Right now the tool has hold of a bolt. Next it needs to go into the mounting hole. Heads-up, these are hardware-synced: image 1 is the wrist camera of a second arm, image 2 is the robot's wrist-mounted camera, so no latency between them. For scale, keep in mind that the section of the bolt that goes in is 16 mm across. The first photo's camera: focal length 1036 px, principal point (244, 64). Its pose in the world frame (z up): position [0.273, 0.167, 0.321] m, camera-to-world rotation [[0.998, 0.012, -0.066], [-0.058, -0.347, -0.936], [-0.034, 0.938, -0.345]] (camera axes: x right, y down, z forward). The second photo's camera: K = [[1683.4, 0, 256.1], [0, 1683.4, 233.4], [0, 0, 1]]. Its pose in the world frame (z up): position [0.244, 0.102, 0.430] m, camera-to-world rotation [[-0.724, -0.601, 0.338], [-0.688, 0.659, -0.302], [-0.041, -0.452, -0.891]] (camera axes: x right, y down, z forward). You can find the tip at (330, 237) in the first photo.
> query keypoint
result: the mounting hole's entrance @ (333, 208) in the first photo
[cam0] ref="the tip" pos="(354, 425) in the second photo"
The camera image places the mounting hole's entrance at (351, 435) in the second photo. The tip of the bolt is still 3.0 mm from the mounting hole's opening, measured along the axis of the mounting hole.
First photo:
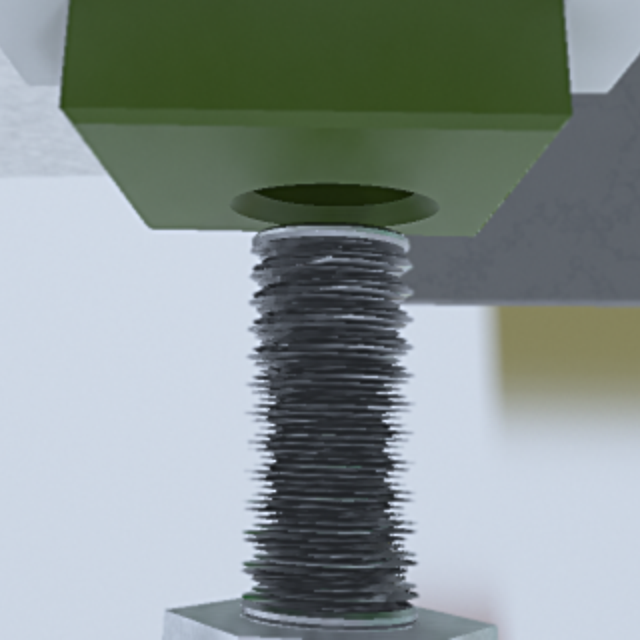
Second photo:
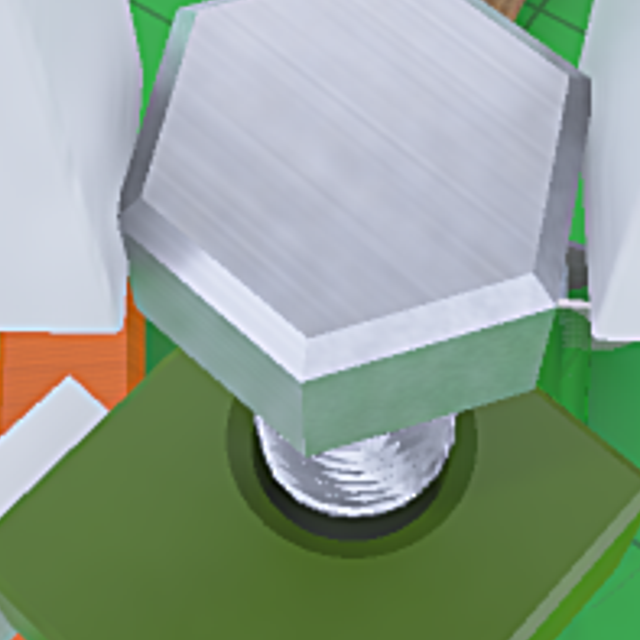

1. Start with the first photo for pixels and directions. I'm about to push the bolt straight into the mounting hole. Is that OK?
Yes. It's lined up and straight, so guide it straight in.
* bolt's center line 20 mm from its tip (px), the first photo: (329, 455)
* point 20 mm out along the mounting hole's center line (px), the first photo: (332, 421)
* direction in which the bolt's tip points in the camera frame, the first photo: [0.03, -0.93, 0.35]
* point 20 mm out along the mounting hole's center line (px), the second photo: (354, 339)
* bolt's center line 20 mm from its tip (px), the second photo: (355, 327)
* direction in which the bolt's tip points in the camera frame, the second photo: [0.05, 0.45, 0.89]
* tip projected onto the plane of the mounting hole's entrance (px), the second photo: (353, 438)
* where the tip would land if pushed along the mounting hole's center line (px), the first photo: (330, 208)
